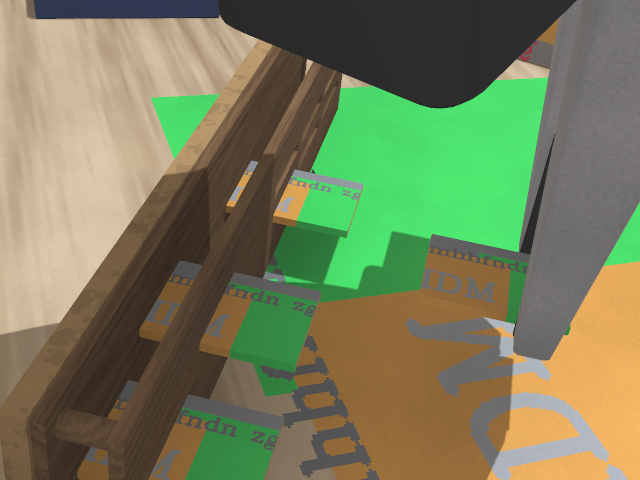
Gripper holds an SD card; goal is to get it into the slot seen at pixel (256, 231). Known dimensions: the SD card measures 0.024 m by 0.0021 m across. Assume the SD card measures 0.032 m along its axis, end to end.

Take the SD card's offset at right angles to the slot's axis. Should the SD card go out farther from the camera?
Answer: Yes
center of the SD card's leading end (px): (424, 266)
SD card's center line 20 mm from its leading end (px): (514, 285)
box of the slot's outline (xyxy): [241, 197, 271, 268]
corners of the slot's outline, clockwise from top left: (271, 197), (270, 209), (241, 268), (242, 255)
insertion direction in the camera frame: [-0.97, -0.21, 0.11]
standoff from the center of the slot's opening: 40 mm
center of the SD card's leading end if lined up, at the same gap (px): (424, 267)
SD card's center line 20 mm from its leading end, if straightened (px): (514, 285)
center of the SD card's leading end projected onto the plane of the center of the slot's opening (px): (252, 229)
